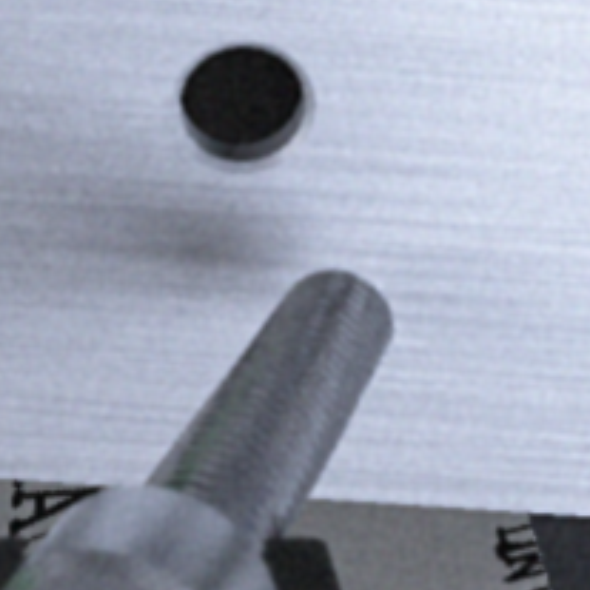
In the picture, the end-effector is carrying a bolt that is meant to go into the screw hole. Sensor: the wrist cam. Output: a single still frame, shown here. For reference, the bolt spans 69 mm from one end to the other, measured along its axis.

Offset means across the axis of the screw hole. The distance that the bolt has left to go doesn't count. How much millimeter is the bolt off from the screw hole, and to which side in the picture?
6.2 mm to the right

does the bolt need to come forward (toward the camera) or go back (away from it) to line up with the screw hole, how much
forward, 19.5 mm

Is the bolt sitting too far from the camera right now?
Yes

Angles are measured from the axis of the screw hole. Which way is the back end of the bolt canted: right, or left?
It's canted left.

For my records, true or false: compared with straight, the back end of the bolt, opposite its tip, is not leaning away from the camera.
True

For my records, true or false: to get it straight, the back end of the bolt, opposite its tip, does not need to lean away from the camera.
False

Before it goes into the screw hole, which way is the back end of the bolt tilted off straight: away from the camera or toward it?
The back end is tilted 11° toward the camera.
